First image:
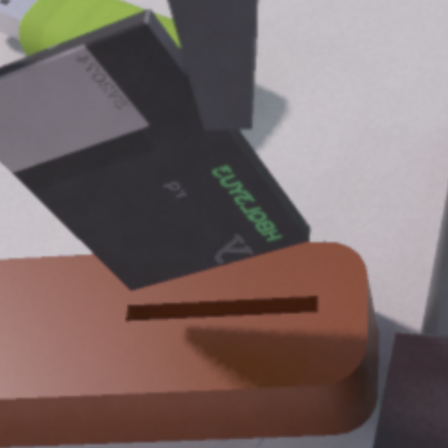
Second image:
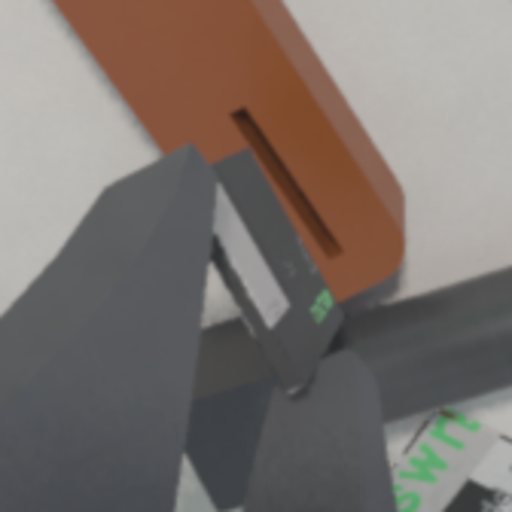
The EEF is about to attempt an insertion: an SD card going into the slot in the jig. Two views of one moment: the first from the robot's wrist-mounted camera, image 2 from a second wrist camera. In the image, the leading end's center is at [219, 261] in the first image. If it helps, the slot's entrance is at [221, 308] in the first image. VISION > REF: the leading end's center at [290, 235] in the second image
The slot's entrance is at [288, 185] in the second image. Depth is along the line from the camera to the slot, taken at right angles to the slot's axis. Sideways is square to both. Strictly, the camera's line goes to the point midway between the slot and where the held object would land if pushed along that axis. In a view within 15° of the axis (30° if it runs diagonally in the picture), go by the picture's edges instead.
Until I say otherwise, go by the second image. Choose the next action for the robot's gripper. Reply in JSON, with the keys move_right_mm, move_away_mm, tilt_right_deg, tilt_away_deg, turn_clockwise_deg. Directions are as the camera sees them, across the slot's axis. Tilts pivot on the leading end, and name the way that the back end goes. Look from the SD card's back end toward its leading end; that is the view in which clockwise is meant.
{"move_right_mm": -1.3, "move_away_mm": -1.7, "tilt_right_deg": 8, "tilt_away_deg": 18, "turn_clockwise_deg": 0}
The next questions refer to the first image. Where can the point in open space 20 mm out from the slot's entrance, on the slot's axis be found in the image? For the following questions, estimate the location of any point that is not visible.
[179, 210]
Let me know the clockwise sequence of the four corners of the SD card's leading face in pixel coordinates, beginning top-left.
[134, 278], [311, 228], [310, 242], [131, 292]
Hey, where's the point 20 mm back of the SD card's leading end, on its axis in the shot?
[116, 143]
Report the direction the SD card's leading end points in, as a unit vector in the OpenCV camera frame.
[0.41, 0.52, 0.75]
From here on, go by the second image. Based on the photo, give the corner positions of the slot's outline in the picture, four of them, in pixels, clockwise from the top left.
[228, 114], [244, 105], [344, 252], [329, 260]
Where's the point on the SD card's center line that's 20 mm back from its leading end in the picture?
[259, 264]
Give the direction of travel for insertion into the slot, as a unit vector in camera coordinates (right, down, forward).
[-0.02, -0.46, 0.89]
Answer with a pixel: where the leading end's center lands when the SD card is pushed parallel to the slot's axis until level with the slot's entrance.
[296, 198]
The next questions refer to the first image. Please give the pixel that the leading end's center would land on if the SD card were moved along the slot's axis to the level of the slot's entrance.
[238, 308]
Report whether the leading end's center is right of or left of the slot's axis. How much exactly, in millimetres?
2 mm right
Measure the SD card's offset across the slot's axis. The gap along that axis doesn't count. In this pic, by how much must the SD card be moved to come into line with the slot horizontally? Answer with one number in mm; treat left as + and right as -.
+2 mm
